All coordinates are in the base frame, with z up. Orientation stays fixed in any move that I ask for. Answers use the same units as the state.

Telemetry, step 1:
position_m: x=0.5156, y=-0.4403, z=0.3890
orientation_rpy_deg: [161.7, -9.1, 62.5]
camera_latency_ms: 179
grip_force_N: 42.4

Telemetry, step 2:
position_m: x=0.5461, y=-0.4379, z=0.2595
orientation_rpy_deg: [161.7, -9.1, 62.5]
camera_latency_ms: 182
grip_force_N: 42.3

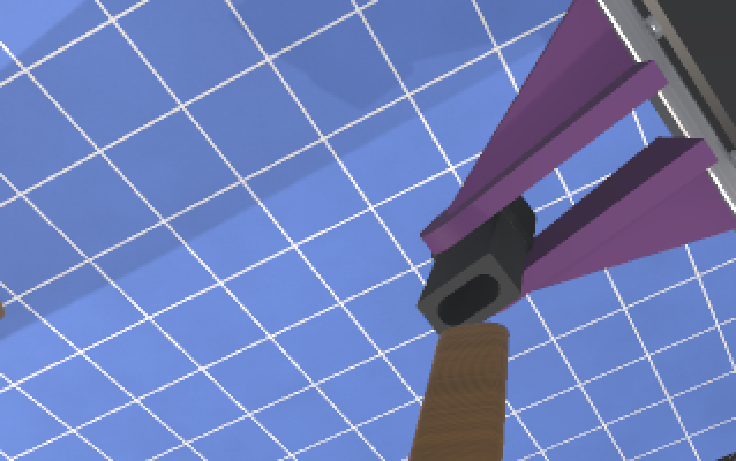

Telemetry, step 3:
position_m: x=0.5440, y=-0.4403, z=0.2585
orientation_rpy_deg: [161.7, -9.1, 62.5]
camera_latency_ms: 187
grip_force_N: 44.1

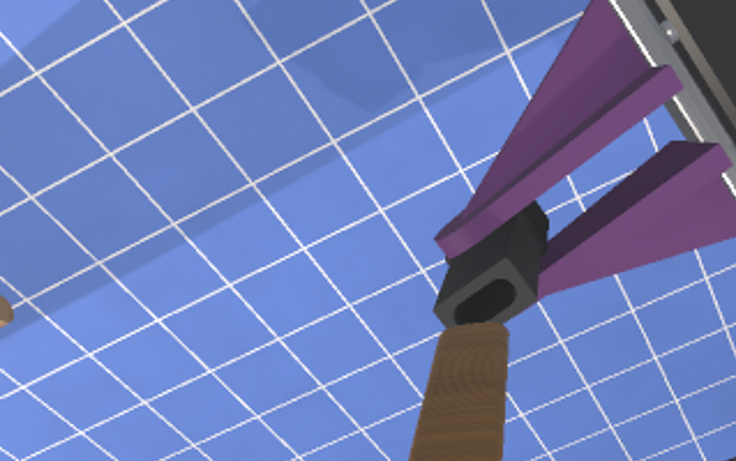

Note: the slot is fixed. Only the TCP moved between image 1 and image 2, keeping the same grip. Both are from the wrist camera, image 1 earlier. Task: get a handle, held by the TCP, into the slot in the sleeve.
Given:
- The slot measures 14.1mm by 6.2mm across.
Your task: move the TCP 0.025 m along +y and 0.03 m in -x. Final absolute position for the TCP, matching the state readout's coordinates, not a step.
x=0.5140, y=-0.4153, z=0.2585
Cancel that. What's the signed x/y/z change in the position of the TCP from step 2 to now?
x=-0.0021, y=-0.0024, z=-0.0010
